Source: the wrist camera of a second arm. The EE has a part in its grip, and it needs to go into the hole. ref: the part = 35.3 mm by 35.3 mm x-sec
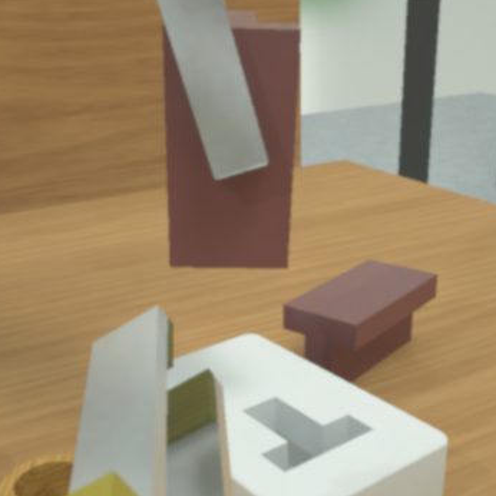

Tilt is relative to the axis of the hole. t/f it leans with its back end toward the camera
true
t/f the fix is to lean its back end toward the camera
false
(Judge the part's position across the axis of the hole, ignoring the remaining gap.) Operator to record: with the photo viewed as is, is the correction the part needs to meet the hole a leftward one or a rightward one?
Rightward
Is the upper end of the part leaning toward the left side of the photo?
No
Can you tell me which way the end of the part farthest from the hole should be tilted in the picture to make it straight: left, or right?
Left
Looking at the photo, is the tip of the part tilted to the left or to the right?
To the left.
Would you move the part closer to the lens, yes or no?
Yes
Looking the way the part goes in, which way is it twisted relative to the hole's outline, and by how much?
Clockwise, 35.3°
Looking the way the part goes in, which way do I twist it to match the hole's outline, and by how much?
Counterclockwise, 35.3°
